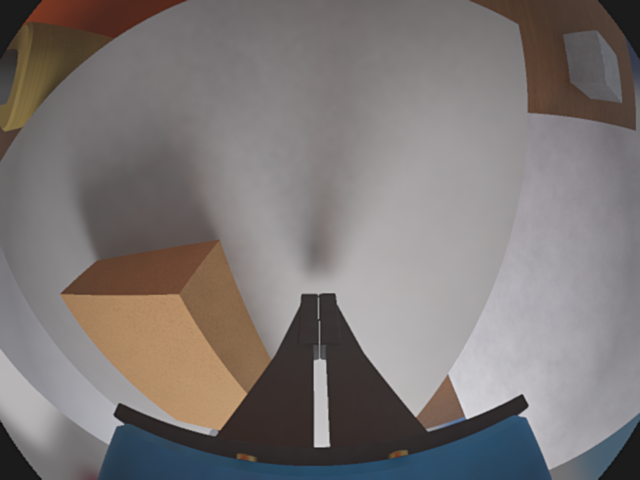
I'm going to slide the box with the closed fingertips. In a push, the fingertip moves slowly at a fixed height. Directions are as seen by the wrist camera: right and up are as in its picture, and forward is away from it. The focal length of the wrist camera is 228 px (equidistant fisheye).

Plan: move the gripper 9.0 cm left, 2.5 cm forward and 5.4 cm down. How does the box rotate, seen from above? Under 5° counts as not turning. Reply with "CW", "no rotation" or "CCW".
no rotation

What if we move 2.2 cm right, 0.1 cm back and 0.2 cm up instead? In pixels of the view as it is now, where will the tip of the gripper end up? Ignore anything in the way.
(366, 297)
